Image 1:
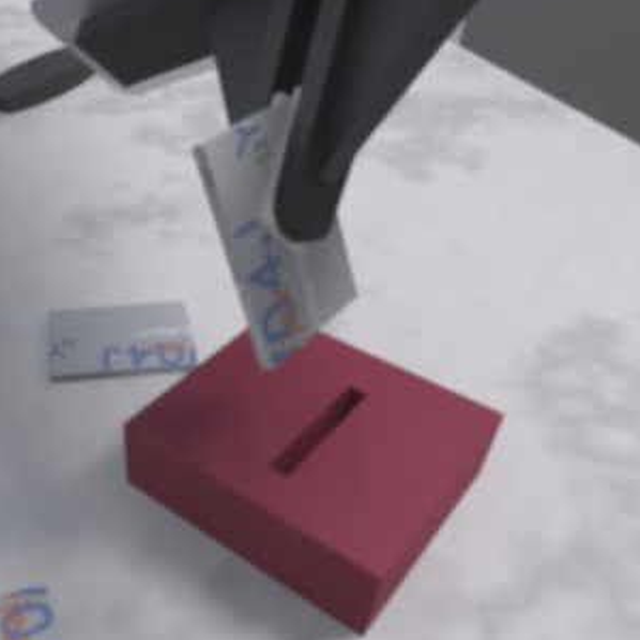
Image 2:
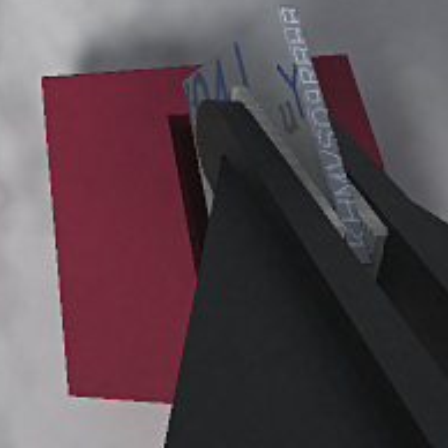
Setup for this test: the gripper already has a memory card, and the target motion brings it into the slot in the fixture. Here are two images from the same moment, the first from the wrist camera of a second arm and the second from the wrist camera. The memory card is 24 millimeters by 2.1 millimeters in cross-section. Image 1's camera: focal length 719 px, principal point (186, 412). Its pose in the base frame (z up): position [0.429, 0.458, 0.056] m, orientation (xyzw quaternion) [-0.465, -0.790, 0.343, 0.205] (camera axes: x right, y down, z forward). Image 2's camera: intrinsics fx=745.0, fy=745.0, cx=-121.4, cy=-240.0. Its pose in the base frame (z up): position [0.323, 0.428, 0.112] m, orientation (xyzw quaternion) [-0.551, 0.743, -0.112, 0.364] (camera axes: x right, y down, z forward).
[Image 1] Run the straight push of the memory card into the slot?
Not yet. Tilt the memory card's top 22° to the right and 11° nearer to the camera, pivoting on its lower end. Shift the memory card 4 mm to the right and 1 mm nearer to the camera. Then slide it straight in.
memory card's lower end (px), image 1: (312, 331)
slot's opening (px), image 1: (320, 428)
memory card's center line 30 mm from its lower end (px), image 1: (257, 132)
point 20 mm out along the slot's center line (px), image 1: (338, 332)
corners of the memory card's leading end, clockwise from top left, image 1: (261, 370), (347, 297), (358, 297), (273, 370)
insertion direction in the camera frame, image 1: [0.00, 0.73, 0.68]
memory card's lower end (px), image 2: (208, 176)
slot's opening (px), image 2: (196, 204)
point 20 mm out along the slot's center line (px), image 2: (179, 182)
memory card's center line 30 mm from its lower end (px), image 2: (311, 127)
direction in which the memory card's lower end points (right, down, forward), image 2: [-0.01, 0.61, 0.79]
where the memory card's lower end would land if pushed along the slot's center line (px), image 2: (221, 197)
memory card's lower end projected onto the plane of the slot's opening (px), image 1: (298, 421)
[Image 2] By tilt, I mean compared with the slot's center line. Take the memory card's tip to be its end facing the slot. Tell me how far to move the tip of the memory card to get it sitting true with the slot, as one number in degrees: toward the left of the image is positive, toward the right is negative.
-25°
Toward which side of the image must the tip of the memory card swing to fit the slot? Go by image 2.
Right
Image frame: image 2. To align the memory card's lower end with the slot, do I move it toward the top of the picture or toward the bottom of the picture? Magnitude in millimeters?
down, 1 mm
